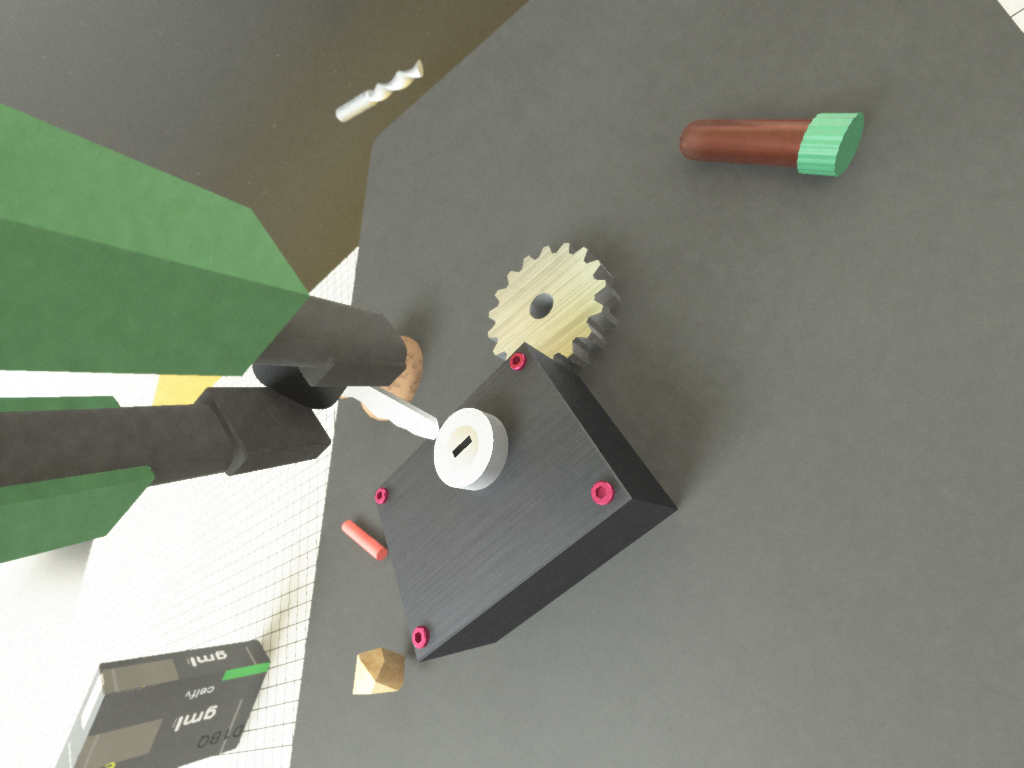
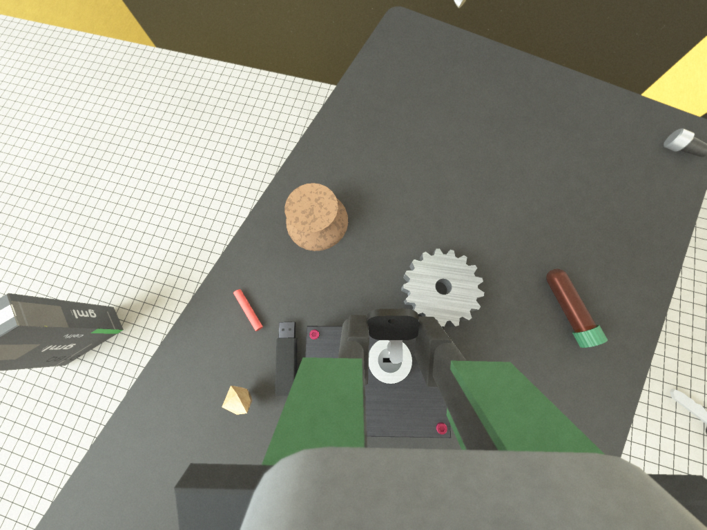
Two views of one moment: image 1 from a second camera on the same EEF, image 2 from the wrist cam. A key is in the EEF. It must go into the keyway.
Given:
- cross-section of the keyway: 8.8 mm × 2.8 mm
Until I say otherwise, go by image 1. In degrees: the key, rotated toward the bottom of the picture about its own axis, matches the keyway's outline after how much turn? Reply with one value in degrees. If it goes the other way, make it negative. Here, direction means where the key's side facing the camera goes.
-1
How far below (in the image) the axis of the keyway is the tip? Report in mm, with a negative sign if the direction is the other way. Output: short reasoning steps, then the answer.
Tip at (436, 434), keyway at (462, 446)
Gap along the axis ≈ 13.0 mm
Pushed straight in, it lands at (465, 442)
Its miss has a component of 4.8 px toward the top of the picture
Scale that way ≈ 3.09 px/mm
Offset = 4.8 / 3.09 = 1.6 mm
So: -1.6
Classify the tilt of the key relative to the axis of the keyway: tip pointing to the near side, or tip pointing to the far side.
near side
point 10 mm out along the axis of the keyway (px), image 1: (440, 440)
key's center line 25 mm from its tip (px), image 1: (361, 393)
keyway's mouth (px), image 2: (390, 360)
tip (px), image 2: (395, 361)
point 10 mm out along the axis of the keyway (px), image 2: (391, 361)
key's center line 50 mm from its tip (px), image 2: (392, 315)
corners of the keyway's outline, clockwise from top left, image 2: (382, 357), (397, 357), (397, 362), (382, 362)
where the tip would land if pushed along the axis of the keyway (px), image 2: (393, 360)
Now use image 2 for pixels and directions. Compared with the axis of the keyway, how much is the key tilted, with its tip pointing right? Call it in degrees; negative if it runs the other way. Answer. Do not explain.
5
